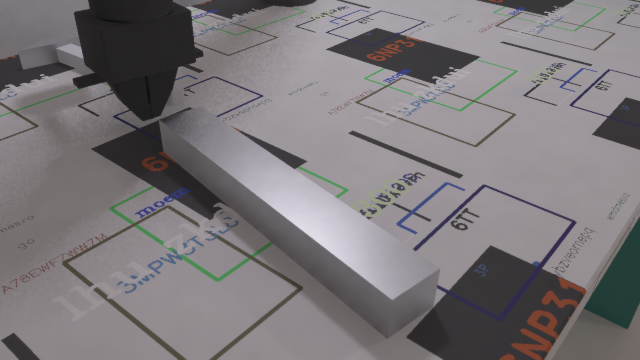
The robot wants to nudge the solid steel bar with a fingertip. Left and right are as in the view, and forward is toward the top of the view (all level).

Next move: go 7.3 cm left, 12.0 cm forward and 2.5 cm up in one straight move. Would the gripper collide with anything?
No.
